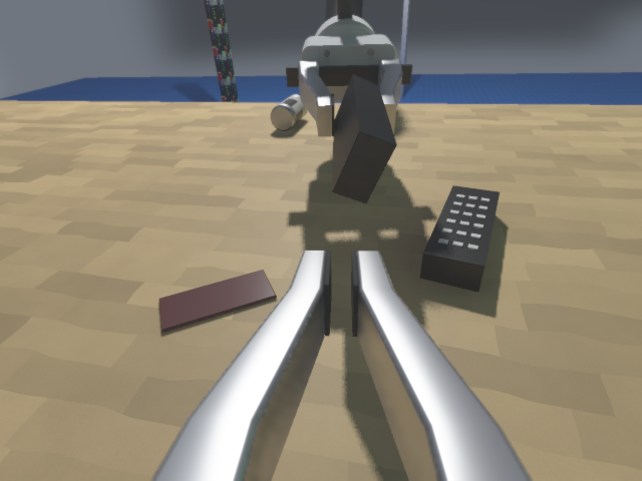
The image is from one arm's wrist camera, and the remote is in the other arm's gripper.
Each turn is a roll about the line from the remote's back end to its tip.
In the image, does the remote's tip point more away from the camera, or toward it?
toward
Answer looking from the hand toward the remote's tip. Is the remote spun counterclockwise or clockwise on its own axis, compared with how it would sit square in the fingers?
counterclockwise
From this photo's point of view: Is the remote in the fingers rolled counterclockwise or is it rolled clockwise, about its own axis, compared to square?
clockwise
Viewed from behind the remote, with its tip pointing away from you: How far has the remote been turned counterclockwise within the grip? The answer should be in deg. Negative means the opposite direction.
22
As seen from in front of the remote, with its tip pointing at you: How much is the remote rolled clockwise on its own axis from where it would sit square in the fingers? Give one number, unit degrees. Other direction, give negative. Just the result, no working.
22
